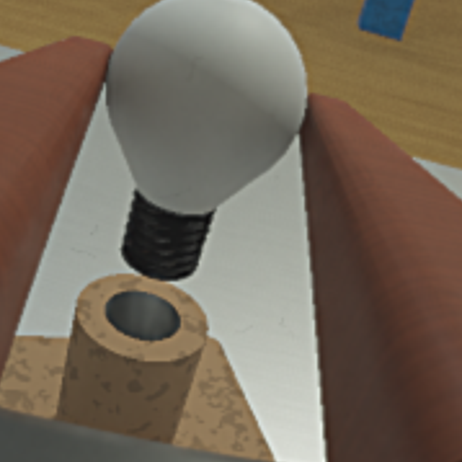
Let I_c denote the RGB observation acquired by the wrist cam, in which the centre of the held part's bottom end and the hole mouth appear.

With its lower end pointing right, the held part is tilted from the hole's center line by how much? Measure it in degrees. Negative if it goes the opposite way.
-1
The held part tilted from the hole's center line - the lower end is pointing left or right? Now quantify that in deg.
Left, 1°
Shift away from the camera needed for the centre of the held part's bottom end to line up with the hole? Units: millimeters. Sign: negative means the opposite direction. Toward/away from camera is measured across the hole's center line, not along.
11
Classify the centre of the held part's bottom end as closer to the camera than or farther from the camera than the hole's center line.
Closer
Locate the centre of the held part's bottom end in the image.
[158, 258]
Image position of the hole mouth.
[142, 315]
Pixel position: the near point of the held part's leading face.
[153, 280]
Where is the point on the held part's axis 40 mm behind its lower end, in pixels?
[219, 43]
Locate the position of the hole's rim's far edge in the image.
[148, 292]
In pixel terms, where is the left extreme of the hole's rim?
[104, 305]
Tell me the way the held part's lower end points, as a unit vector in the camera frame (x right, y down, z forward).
[-0.27, 0.90, 0.35]
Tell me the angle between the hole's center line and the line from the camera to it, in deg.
51°
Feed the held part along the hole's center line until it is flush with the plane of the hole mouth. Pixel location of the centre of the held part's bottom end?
[135, 351]
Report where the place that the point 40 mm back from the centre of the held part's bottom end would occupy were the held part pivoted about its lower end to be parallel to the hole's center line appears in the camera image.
[214, 42]
